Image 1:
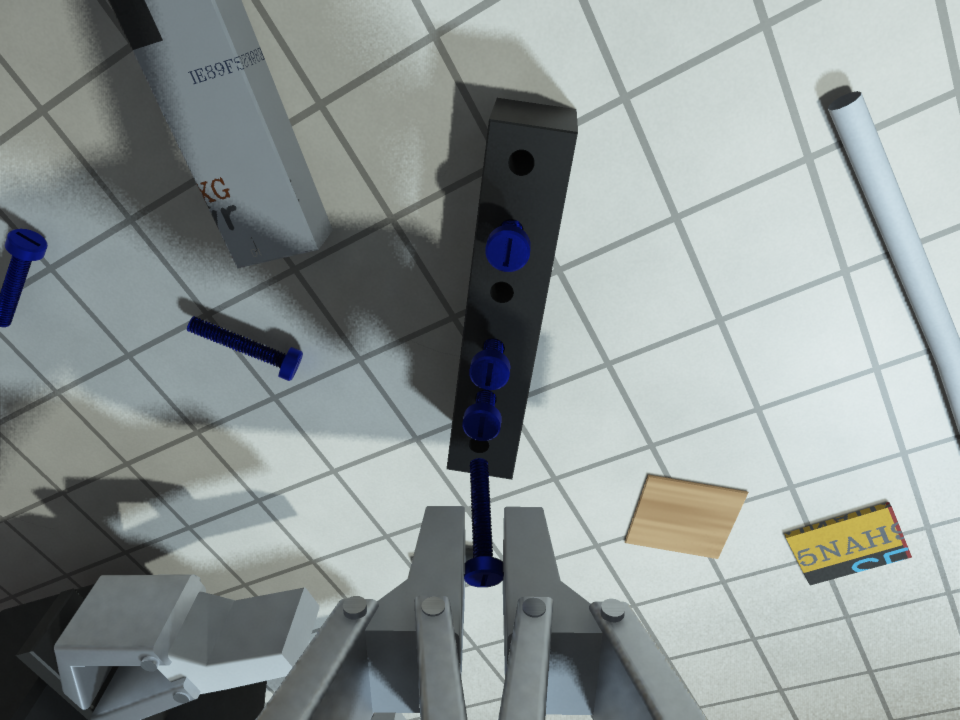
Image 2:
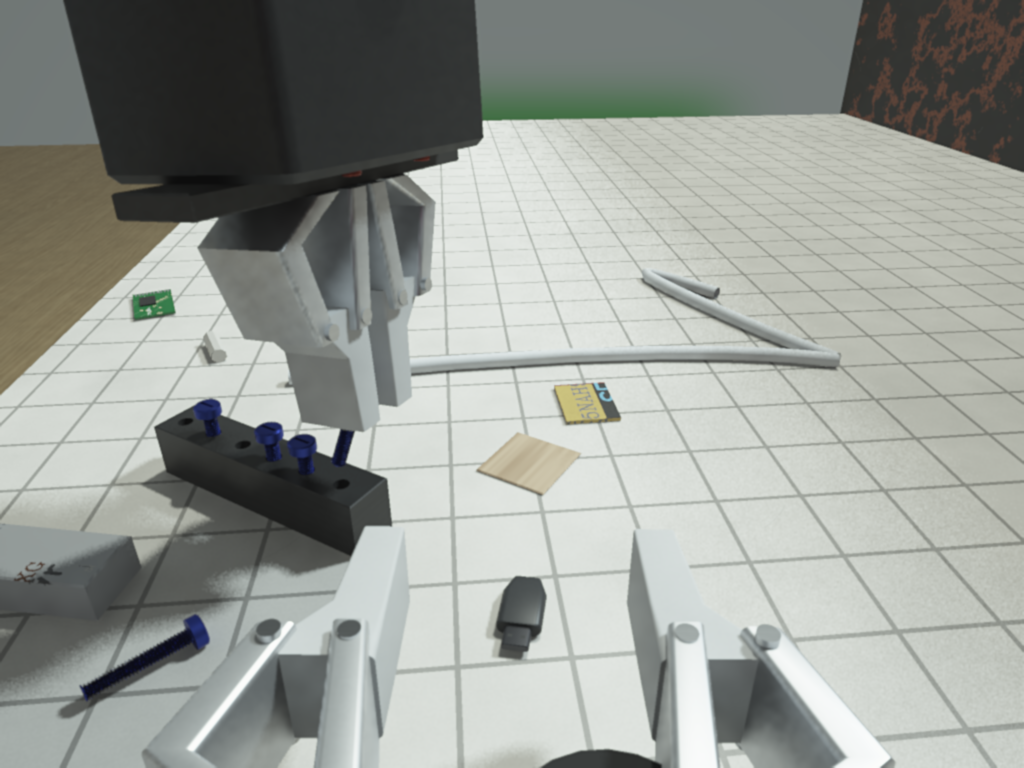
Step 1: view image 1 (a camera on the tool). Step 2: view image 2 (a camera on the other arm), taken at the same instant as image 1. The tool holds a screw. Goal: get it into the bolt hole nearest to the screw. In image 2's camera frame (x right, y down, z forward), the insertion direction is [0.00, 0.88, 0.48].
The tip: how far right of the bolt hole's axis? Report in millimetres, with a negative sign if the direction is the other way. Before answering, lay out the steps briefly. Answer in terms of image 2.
Tip at (338, 462), bolt hole at (341, 484)
Gap along the axis ≈ 8.1 mm
Pushed straight in, it lands at (341, 482)
Its miss has a component of 0.3 px right
Scale that way ≈ 3.1 px/mm
Offset = 0.3 / 3.1 = 0.1 mm
Final answer: 0.1
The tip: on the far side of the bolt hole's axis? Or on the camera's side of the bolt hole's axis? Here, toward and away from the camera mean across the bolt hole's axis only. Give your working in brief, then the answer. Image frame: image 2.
Image 2: tip at (338, 462), bolt hole at (341, 484)
Image 1: tip at (478, 462), bolt hole at (478, 445)
Let g be the gap along the axis, d the offset away from image 2's camera, and s the offset to the right in image 2
s ≈ 0.1 mm
In image 2 it looks 7.1 mm out along the axis: 0.81 g + 0.59 d = 7.1
In image 1 it looks 4.6 mm out along the axis: 0.63 g - 0.57 d + 0.53 s = 4.6
Solving: g = 8.1 mm, d = 0.9 mm
Final answer: far side
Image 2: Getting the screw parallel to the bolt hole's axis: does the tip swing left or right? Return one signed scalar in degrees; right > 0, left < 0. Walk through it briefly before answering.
Tip at (338, 462)
10 mm back along its center line: (345, 438)
If it were straight, that would be at (334, 437)
The difference has a component of 10.2 px right
At about 3.21 px/mm, that's 10.2 / 3.21 = 3.2 mm
Its rear end leans asin(3.2 / 10) = 19° that way, so its tip points left
Final answer: 19
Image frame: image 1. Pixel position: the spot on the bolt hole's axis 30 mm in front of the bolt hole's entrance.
(466, 524)
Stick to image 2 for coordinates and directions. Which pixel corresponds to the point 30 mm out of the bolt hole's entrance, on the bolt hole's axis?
(330, 406)
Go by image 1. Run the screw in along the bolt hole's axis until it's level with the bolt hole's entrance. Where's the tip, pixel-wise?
(481, 443)
